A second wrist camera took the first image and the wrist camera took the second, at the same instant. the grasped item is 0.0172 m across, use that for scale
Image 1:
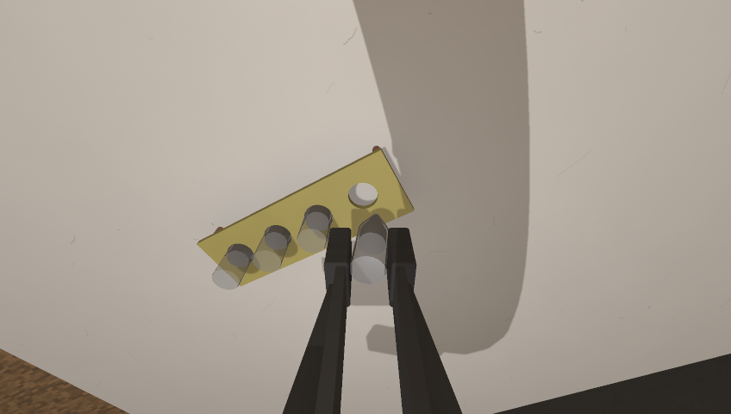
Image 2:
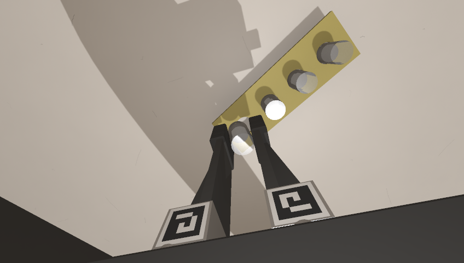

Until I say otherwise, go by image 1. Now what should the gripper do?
Tilt the grasped item's rear end 5 degrees right, pivoting on its tip. Shift the grasped item 8.0 mm left and 7.0 mm toward the camera. Then guide it straight in.
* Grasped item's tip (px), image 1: (376,216)
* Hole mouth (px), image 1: (363,196)
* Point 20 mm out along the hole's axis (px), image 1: (362,213)
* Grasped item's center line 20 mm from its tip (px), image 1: (372,237)
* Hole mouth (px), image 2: (245,125)
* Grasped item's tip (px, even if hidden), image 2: (236,125)
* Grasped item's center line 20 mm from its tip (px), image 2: (238,132)
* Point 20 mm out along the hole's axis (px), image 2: (246,132)
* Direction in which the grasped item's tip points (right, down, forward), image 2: [-0.09, -0.34, 0.94]
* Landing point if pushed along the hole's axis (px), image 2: (235,121)
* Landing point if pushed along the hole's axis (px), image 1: (375,206)

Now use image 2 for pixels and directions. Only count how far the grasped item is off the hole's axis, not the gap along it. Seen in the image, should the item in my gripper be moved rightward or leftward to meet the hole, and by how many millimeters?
Rightward, 8.8 mm

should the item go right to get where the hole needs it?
yes
